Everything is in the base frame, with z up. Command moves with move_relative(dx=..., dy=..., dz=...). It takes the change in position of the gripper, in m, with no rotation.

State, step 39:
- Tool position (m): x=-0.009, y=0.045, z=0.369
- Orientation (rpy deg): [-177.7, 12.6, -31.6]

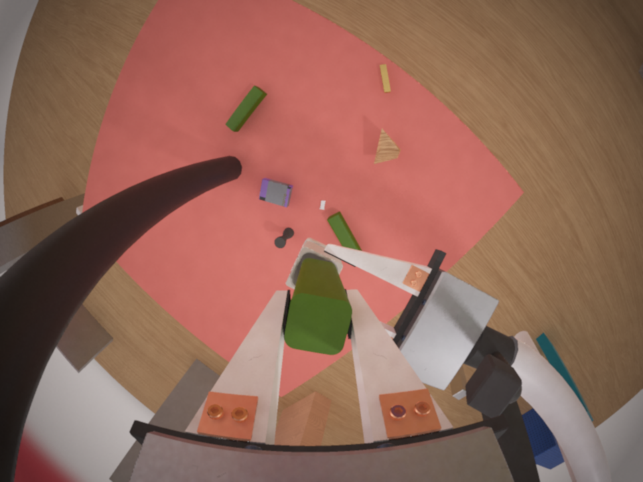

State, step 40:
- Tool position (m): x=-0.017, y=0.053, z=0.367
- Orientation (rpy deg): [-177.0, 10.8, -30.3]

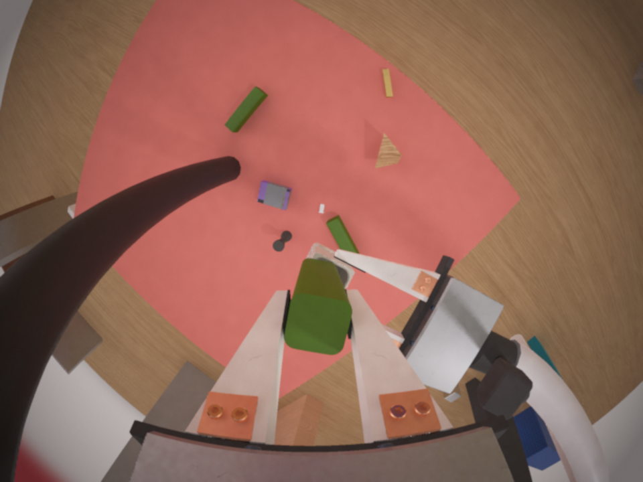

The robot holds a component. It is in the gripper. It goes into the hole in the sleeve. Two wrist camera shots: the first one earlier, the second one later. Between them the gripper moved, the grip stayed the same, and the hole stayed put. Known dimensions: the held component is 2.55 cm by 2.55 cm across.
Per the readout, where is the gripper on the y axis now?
0.053
